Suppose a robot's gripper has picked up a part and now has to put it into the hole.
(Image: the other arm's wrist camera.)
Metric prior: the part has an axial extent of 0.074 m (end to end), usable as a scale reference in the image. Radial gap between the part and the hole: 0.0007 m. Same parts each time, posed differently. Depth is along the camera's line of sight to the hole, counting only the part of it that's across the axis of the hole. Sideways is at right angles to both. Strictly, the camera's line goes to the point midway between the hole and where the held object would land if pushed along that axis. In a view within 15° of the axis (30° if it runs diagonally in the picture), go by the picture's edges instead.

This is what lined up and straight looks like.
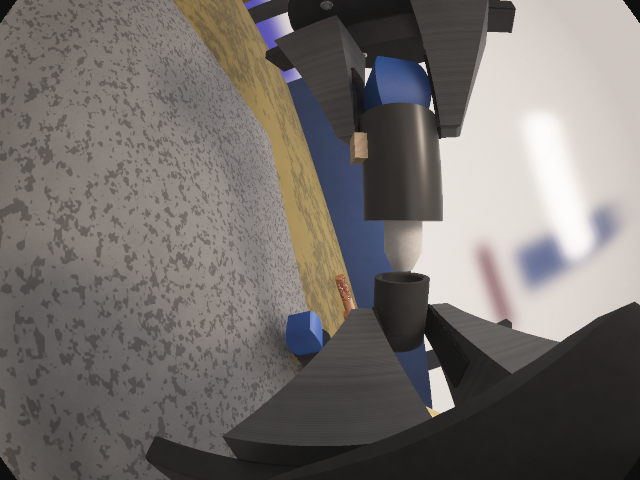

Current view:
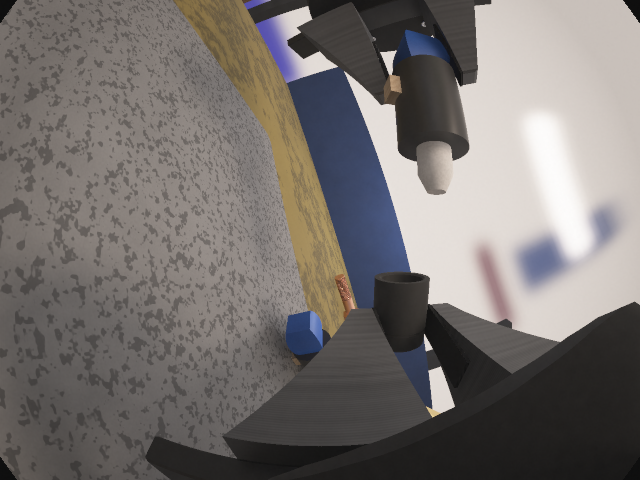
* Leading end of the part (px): (436, 192)
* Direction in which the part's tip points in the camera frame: [-0.07, 1.00, -0.07]

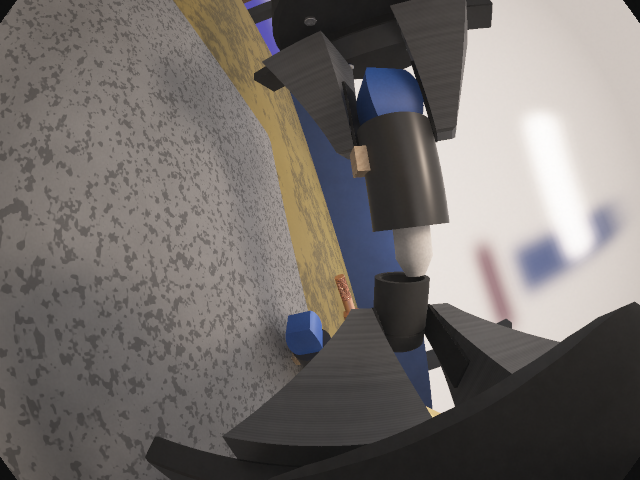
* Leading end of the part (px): (415, 274)
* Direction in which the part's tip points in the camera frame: [0.12, 0.99, 0.01]

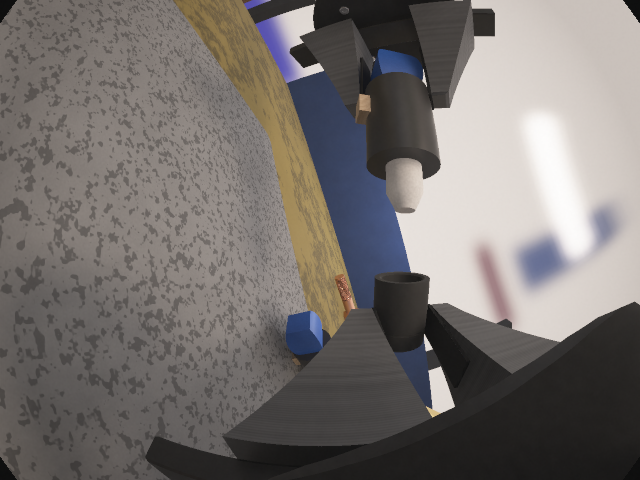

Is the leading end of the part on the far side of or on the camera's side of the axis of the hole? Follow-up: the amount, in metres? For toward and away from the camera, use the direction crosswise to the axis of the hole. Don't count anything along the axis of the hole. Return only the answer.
0.0000 m
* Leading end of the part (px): (405, 210)
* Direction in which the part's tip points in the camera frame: [-0.08, 0.98, -0.17]

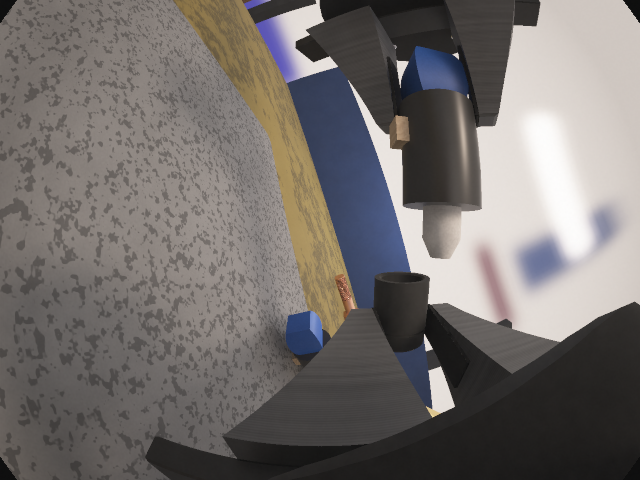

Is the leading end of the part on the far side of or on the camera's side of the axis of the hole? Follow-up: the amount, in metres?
Camera's side, 0.0007 m
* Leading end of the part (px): (440, 257)
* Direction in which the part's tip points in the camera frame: [-0.04, 1.00, 0.04]

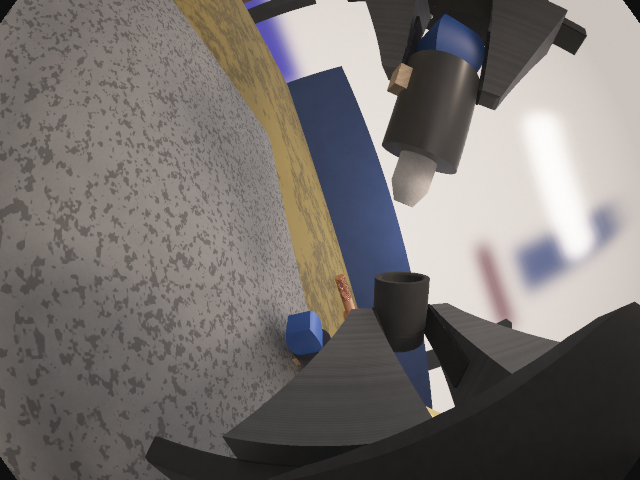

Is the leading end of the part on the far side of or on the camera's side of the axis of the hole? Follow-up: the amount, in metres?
0.0000 m
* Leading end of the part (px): (403, 203)
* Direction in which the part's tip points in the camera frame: [-0.32, 0.92, 0.24]

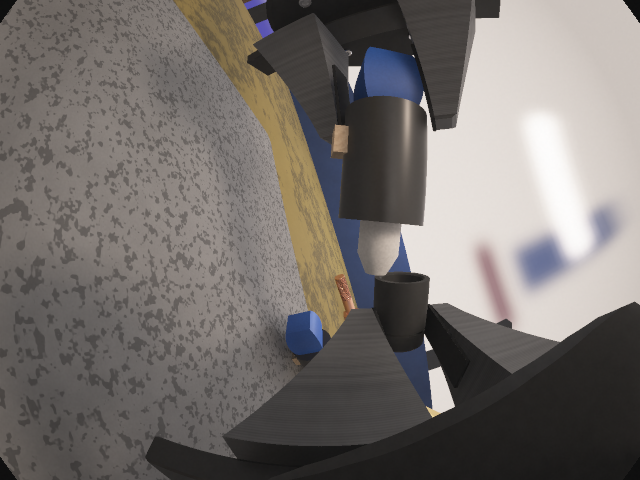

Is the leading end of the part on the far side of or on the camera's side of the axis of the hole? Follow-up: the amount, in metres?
Camera's side, 0.0053 m
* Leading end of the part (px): (375, 273)
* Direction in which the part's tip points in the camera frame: [-0.08, 0.99, 0.10]

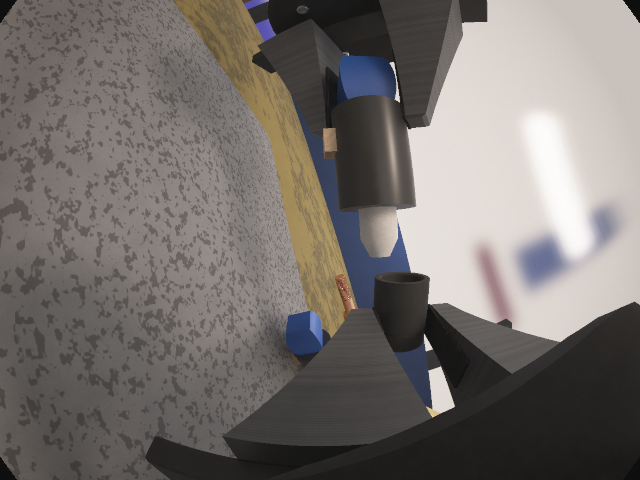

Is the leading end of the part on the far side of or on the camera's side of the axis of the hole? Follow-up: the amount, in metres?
Far side, 0.0011 m
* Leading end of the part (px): (380, 256)
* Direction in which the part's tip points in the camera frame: [0.06, 1.00, 0.03]
